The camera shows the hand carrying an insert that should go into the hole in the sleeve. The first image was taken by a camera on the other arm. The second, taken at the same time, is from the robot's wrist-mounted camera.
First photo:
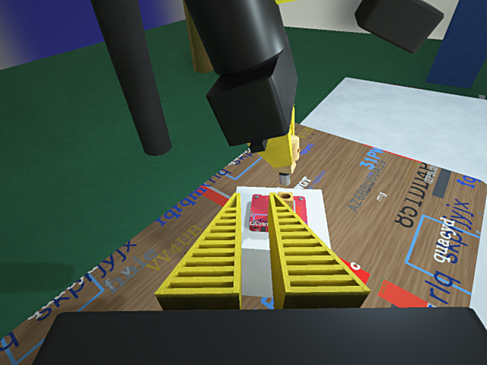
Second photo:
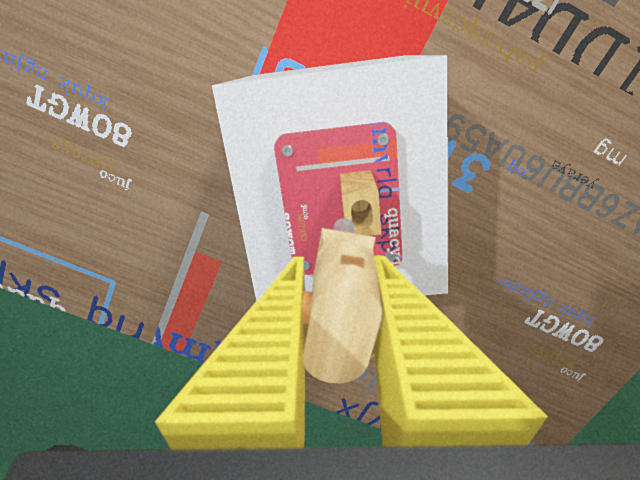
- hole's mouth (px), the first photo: [285, 196]
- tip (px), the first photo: [284, 183]
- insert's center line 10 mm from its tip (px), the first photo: [284, 175]
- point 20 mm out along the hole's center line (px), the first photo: [286, 181]
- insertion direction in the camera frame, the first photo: [0.05, 0.75, 0.66]
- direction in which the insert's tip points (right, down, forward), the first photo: [0.13, 0.78, 0.61]
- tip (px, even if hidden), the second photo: [343, 231]
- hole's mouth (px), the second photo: [361, 215]
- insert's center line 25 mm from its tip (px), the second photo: [342, 272]
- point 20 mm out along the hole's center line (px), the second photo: [366, 236]
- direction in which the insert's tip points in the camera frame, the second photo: [0.06, -0.48, 0.88]
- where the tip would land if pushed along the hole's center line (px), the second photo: [342, 220]
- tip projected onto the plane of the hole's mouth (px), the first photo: [284, 191]
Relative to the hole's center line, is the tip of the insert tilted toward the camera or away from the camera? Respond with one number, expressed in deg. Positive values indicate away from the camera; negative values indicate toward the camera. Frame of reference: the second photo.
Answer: -5.1
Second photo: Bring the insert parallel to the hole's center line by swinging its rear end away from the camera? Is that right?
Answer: no
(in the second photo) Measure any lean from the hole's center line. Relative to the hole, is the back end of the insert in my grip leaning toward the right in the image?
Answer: No
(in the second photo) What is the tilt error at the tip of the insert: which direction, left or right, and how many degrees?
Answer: Right, 3.0°
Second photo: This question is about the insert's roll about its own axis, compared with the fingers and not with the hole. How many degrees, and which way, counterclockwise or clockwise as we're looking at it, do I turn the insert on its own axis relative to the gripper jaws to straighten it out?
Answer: 9.8 degrees counterclockwise
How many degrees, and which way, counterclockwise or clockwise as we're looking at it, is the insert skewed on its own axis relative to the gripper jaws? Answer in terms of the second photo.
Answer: 9.8 degrees clockwise
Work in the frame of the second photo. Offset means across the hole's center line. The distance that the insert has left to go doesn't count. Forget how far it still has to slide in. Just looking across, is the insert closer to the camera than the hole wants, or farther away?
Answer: farther away
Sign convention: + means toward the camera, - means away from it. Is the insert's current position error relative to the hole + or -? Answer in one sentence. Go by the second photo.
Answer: The error is -.
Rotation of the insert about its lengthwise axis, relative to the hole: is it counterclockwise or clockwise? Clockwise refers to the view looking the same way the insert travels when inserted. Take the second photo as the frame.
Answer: clockwise
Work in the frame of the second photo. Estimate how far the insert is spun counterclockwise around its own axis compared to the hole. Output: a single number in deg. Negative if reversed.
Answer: -15.9
